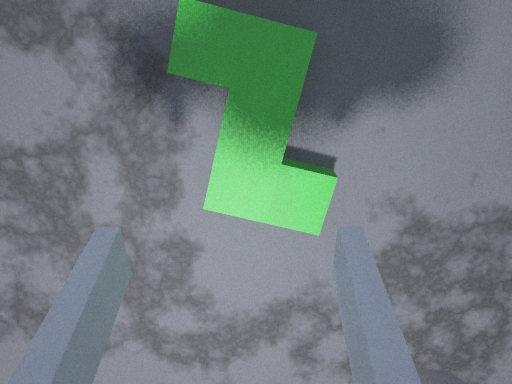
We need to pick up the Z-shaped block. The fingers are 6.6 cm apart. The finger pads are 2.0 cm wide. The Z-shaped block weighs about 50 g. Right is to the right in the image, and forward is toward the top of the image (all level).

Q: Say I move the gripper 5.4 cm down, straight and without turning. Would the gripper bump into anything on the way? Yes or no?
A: No

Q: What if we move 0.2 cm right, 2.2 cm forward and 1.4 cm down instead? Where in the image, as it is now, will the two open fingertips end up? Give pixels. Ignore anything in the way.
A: (139, 172) and (338, 171)

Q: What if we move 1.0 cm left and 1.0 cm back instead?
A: (99, 279) and (301, 279)
